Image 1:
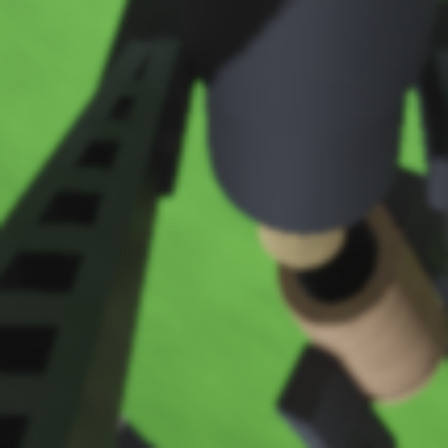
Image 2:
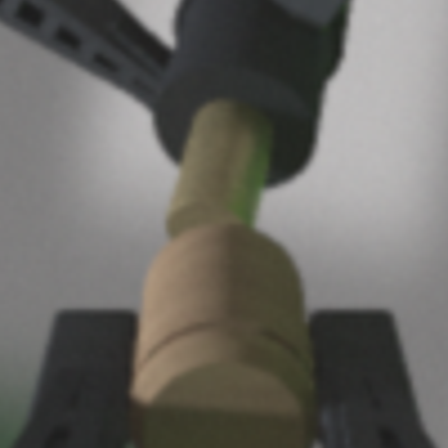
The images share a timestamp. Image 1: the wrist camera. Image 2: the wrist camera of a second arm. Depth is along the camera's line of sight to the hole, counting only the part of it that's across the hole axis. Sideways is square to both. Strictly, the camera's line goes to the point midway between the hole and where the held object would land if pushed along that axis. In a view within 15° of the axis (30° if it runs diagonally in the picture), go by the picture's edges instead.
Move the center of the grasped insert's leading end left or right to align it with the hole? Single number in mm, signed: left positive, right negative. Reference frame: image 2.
-2.4
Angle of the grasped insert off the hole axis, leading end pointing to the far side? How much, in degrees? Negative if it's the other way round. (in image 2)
20
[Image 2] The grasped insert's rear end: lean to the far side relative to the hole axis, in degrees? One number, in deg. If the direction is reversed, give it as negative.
-20
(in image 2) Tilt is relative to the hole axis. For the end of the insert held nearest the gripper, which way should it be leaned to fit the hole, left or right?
left
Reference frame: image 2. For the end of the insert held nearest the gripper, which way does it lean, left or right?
right
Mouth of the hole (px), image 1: (336, 256)
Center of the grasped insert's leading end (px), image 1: (301, 224)
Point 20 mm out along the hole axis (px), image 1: (292, 190)
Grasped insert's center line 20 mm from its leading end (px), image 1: (303, 149)
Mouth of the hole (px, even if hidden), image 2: (223, 293)
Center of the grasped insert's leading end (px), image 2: (207, 233)
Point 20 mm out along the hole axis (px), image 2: (223, 224)
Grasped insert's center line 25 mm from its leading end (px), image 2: (236, 121)
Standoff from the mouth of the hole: 15.1 mm
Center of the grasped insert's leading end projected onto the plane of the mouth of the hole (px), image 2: (206, 286)
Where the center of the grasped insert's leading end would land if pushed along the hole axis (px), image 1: (335, 273)
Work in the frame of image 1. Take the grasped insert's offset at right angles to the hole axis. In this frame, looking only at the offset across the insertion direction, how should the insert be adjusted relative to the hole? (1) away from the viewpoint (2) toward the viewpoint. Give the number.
1
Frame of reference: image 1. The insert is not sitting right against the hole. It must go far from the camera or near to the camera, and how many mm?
Far from the camera, by 2.1 mm.
